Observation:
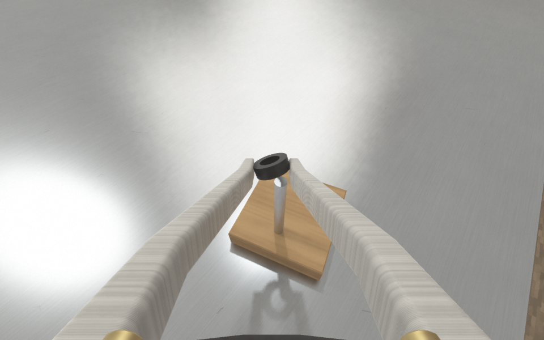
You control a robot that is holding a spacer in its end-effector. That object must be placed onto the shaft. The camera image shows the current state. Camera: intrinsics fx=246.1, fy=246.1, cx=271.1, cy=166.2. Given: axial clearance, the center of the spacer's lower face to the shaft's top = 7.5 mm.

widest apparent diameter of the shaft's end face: 13 px
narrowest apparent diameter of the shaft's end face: 11 px

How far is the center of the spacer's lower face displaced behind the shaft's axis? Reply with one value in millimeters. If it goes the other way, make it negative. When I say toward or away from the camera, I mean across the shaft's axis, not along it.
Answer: 0.9
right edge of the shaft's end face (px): [287, 181]
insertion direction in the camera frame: [0.00, 0.63, 0.77]
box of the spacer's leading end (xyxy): [256, 163, 290, 180]

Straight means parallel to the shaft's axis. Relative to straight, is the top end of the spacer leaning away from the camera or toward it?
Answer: It leans 29 degrees away from the camera.

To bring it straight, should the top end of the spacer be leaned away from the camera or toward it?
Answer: Lean it 29 degrees toward the camera.
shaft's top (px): [280, 181]
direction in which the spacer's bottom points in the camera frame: [0.31, 0.89, 0.34]
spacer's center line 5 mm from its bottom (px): [270, 163]
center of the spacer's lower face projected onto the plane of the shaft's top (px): [273, 179]

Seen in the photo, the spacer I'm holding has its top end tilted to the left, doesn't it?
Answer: Yes
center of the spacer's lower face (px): [273, 171]
